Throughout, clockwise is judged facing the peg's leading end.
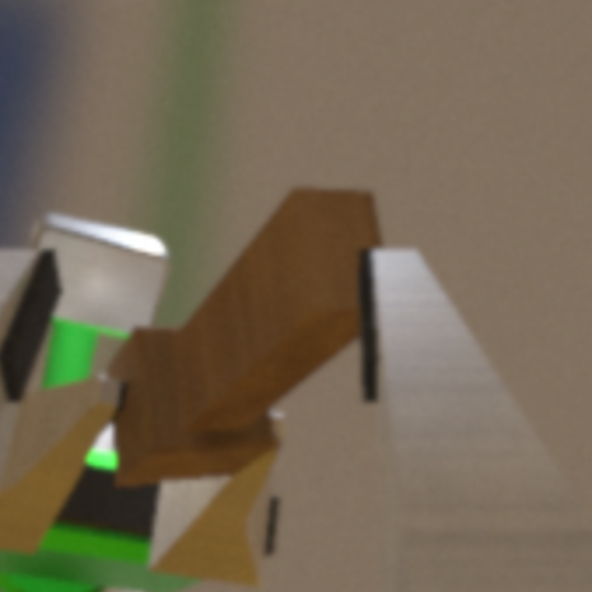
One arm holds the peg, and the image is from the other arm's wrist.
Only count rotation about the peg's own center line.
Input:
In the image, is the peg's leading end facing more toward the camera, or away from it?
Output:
Toward
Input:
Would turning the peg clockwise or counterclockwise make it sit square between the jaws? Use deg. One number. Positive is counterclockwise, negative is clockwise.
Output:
-15
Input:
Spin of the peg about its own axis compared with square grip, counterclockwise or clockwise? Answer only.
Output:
Counterclockwise
